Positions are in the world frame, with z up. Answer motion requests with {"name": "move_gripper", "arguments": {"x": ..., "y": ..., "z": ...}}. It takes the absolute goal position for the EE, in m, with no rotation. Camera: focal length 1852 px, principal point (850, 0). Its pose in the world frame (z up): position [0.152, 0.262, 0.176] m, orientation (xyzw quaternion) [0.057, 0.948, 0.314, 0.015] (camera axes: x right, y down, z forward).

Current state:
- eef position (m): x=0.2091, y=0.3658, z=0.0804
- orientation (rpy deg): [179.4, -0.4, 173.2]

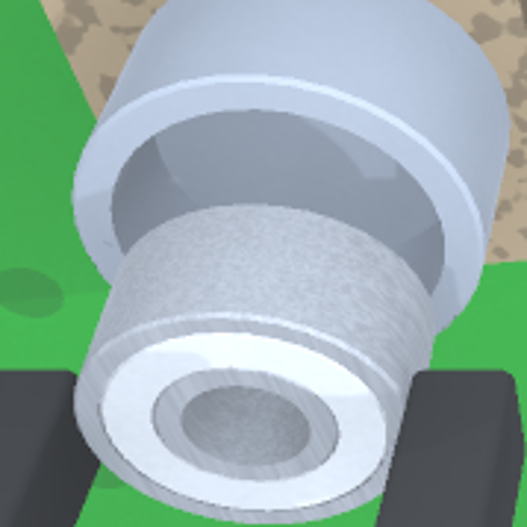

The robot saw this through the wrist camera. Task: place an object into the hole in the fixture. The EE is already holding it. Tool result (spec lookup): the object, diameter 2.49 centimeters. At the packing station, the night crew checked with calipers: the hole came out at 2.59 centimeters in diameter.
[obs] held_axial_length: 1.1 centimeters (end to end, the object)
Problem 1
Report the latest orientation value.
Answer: [179.4, -0.4, 173.2]
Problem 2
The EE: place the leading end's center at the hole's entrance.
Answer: {"name": "move_gripper", "arguments": {"x": 0.2078, "y": 0.3601, "z": 0.0773}}
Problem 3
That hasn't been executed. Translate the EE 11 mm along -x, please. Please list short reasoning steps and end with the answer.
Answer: Now at x=0.2091, y=0.3658, z=0.0804
Move by x=-0.0110, y=0.0000, z=0.0000
x: 0.2091 - 0.0110 = 0.1981
y: 0.3658 + 0.0000 = 0.3658
z: 0.0804 + 0.0000 = 0.0804
Answer: {"name": "move_gripper", "arguments": {"x": 0.1981, "y": 0.3658, "z": 0.0804}}
